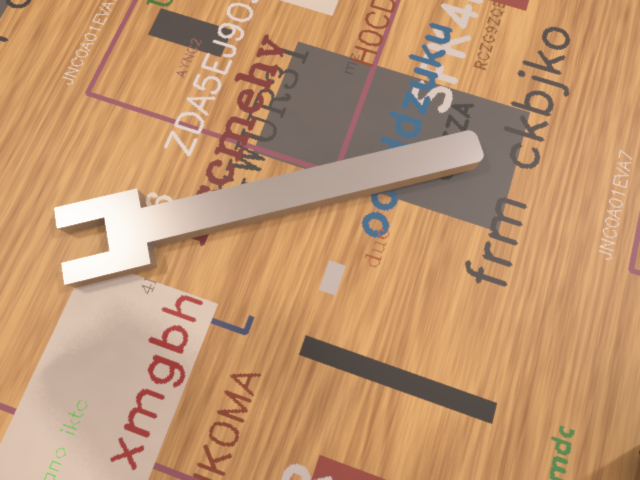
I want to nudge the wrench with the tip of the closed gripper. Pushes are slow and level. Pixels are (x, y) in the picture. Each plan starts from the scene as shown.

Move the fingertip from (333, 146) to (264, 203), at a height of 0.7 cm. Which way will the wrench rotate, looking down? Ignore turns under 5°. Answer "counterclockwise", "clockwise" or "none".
clockwise

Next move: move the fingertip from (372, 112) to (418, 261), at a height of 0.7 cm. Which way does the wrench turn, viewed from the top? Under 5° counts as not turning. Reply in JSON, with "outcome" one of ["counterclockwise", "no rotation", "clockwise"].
{"outcome": "clockwise"}
